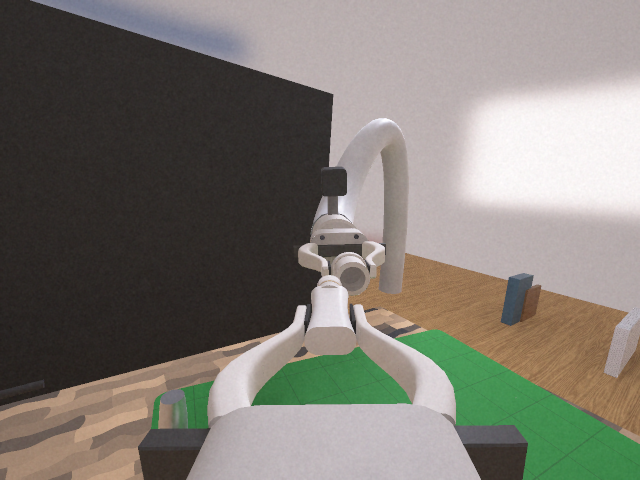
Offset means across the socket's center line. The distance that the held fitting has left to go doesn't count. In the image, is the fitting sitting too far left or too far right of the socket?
Left
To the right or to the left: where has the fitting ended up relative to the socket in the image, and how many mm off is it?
To the left, 16.1 mm
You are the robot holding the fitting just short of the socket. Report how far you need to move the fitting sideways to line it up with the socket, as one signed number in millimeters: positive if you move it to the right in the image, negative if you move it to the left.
+16.1 mm
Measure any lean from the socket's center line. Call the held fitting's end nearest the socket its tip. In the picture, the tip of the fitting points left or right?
right
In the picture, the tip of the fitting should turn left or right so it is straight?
left
